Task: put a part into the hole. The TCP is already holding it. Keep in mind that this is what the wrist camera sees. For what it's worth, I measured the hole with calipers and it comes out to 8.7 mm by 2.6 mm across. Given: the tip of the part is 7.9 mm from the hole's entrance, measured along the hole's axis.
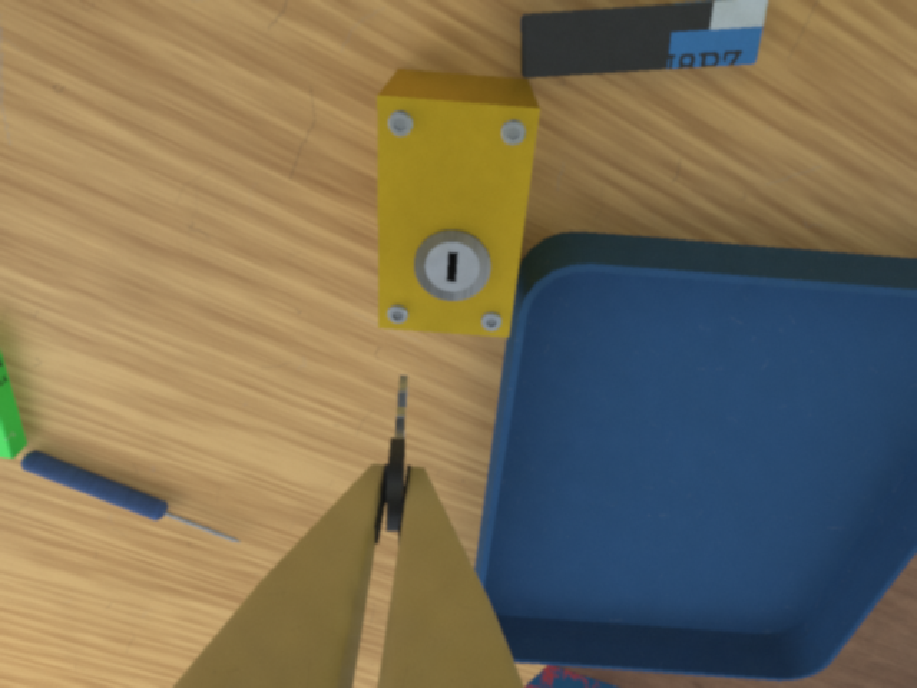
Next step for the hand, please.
Tilt the part's back end 3.6° to the left, pivoting on its tip. Shift the part 8.6 mm to the right and 32.2 mm toward the viewer. Then push it straight in.

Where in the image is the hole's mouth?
(452, 267)

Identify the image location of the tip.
(404, 378)

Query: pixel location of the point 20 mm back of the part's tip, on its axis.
(400, 425)

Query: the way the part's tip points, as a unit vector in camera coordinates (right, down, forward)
[-0.03, -0.54, 0.84]

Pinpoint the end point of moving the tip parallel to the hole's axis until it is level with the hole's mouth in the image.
(406, 362)
